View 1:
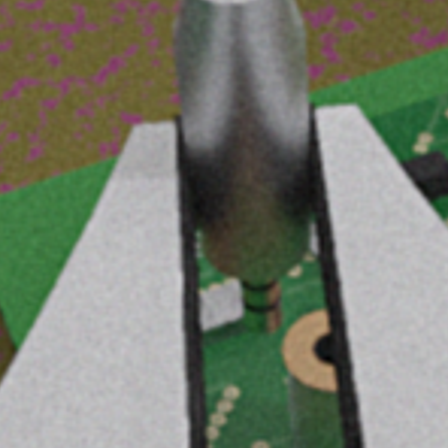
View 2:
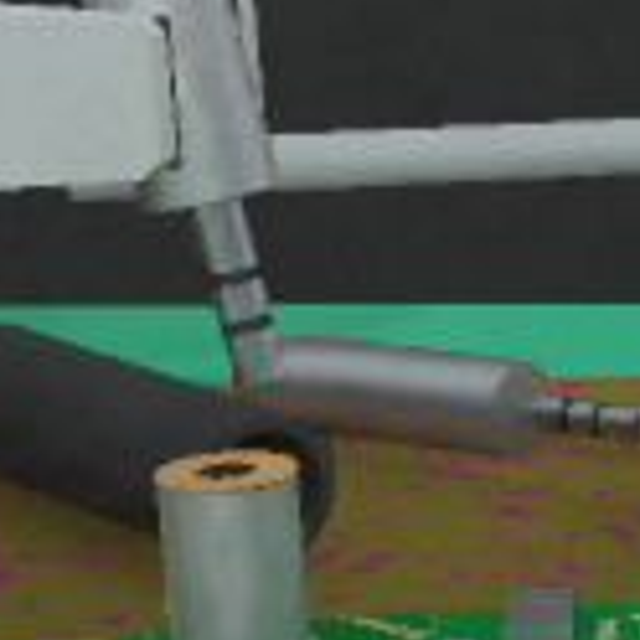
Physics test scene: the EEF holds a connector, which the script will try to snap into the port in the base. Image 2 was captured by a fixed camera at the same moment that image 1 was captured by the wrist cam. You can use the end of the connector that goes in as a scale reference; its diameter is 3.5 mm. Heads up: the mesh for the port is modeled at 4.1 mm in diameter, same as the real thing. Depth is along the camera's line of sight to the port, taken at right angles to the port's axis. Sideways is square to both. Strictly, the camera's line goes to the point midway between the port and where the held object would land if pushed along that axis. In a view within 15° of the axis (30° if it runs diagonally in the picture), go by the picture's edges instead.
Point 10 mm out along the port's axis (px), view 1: (331, 273)
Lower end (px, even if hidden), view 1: (263, 320)
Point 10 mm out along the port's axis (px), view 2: (213, 330)
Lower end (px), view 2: (264, 386)
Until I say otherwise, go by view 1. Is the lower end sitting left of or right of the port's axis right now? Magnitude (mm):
6 mm left
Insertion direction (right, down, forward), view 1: [0.09, 0.77, 0.64]
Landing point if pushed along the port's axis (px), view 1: (266, 353)
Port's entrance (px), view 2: (226, 471)
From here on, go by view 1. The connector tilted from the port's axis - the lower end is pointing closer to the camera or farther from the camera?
Farther
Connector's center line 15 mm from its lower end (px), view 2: (207, 180)
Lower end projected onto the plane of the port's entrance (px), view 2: (269, 446)
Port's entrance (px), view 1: (335, 348)
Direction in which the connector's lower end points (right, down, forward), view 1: [0.08, 0.63, 0.77]
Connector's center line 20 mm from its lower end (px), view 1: (251, 191)
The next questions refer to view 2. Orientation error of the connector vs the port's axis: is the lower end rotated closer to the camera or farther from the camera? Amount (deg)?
5 degrees closer
